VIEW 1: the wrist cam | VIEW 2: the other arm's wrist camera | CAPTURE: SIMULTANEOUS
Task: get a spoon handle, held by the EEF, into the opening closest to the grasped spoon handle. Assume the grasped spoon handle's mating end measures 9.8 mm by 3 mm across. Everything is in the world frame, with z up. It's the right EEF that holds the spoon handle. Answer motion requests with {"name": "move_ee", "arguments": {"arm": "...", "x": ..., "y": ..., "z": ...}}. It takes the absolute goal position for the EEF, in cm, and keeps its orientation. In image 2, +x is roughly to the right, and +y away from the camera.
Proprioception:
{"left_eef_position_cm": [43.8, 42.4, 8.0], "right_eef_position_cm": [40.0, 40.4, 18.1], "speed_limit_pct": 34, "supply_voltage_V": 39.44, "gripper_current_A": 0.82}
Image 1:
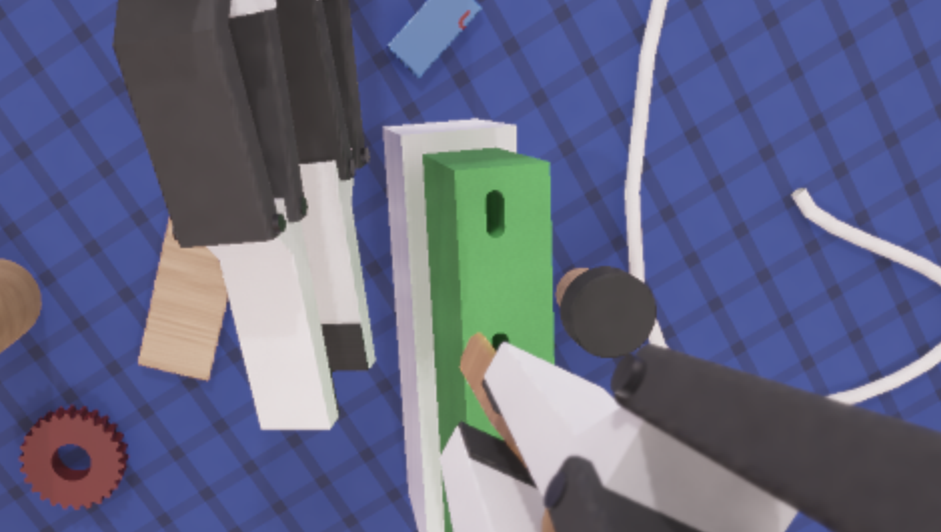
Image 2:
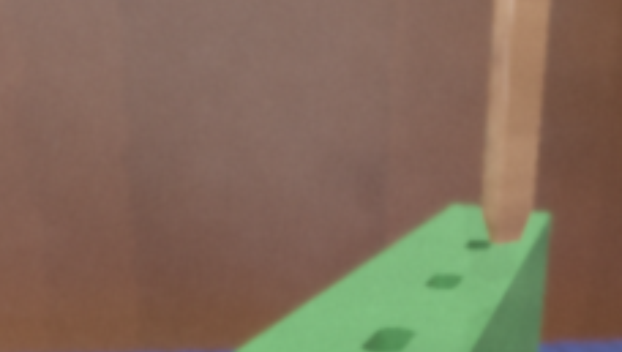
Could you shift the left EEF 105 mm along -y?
{"name": "move_ee", "arguments": {"arm": "left", "x": 43.8, "y": 31.9, "z": 8.0}}
